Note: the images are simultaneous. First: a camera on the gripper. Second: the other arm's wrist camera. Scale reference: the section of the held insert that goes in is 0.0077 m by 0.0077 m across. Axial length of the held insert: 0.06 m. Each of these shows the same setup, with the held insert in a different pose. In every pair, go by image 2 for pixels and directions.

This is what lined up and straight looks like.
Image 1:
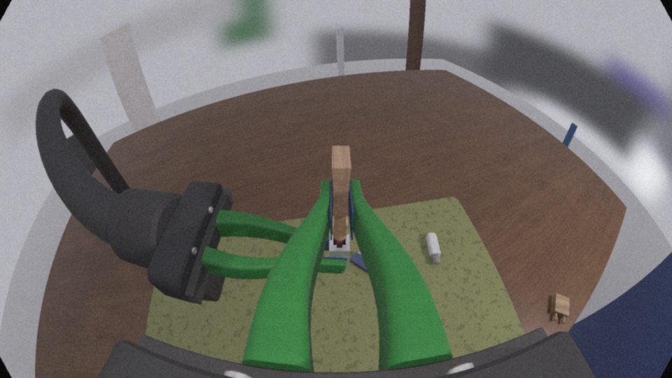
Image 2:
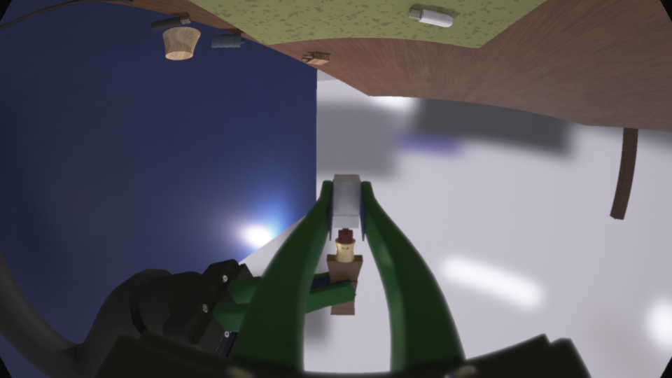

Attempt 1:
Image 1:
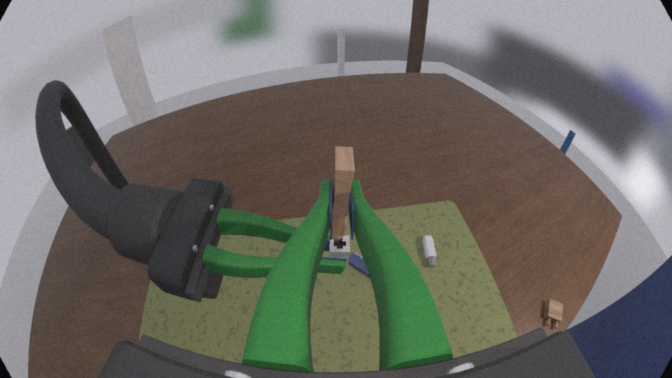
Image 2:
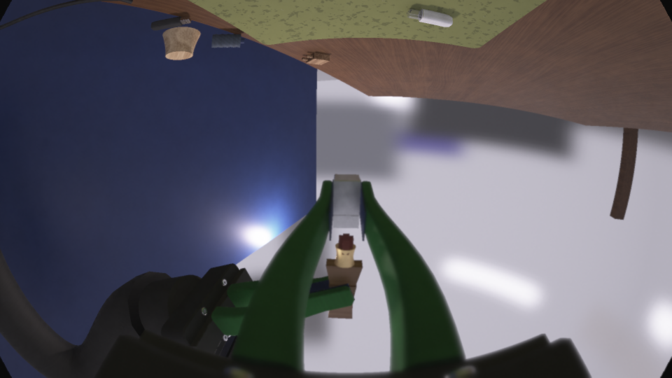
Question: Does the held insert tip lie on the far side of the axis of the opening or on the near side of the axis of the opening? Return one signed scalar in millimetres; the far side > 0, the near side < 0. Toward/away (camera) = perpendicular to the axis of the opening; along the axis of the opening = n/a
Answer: -2.4
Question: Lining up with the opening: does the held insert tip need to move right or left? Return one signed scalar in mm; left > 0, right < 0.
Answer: 0.4
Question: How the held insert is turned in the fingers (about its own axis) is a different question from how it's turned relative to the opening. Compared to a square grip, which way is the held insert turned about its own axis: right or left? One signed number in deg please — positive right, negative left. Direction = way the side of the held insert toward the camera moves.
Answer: 0
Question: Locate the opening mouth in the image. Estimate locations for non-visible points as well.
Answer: (345, 222)
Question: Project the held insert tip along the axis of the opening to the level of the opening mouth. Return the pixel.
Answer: (346, 224)
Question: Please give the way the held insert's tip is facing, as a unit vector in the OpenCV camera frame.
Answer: [0.04, -0.95, -0.32]
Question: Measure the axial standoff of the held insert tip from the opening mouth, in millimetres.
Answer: 7.0 mm

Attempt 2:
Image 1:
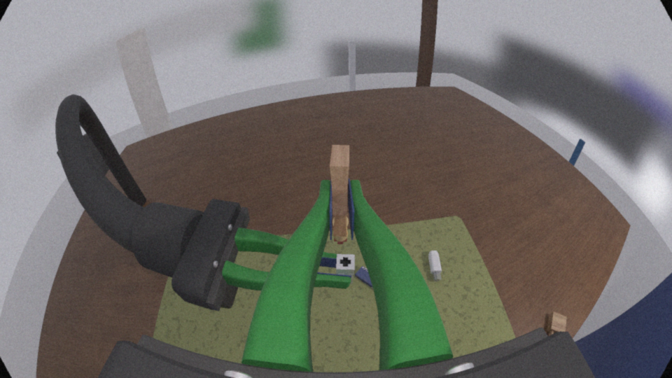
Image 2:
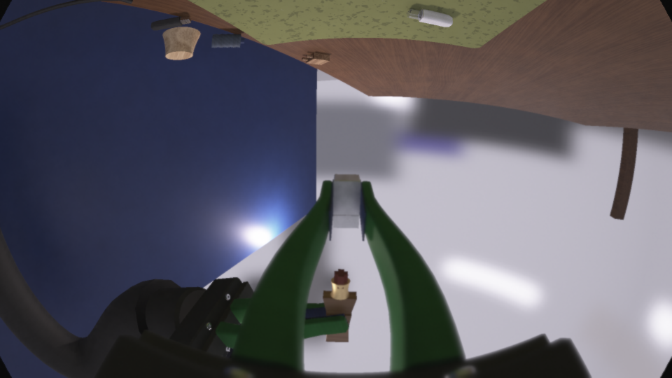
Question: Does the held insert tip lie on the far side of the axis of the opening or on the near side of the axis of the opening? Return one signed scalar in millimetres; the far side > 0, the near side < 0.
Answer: -3.9
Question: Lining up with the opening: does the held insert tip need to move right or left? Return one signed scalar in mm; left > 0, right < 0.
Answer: -1.7
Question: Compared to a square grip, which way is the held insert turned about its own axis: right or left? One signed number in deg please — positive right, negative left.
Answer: 3
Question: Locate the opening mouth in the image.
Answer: (345, 222)
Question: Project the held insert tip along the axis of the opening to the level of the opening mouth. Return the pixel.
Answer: (342, 225)
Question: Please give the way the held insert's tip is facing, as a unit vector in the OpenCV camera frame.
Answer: [0.03, -0.96, -0.28]
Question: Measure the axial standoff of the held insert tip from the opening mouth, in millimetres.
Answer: 29.3 mm

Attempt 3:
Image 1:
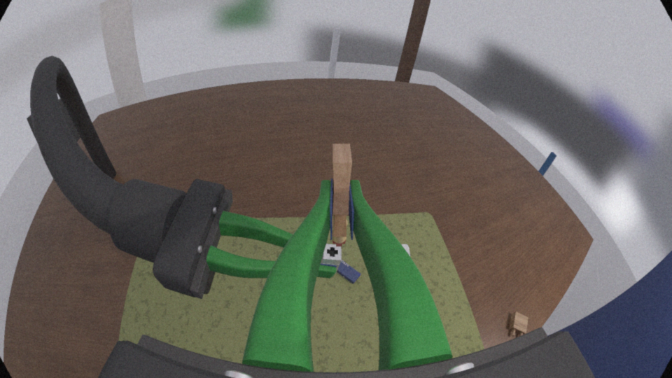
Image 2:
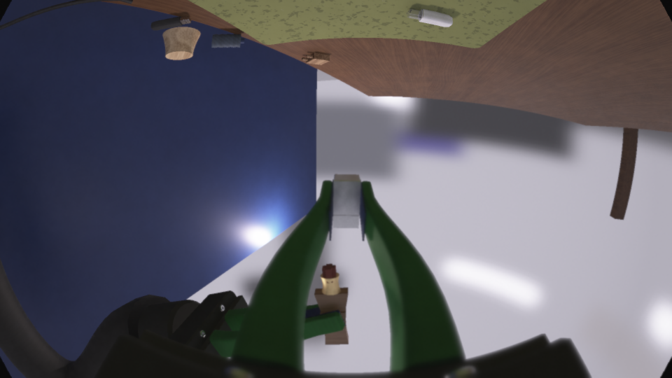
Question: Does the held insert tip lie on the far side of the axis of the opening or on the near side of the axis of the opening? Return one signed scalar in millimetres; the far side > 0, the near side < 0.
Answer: -0.1
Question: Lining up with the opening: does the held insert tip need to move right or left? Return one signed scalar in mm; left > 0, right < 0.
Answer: -8.8
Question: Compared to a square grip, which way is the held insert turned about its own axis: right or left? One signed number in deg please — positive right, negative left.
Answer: 0
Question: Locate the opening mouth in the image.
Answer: (345, 222)
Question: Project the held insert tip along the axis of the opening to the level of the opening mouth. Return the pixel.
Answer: (328, 222)
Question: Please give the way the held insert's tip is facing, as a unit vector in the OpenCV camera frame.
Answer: [-0.08, -0.99, -0.15]
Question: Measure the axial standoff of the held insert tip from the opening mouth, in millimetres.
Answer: 27.8 mm
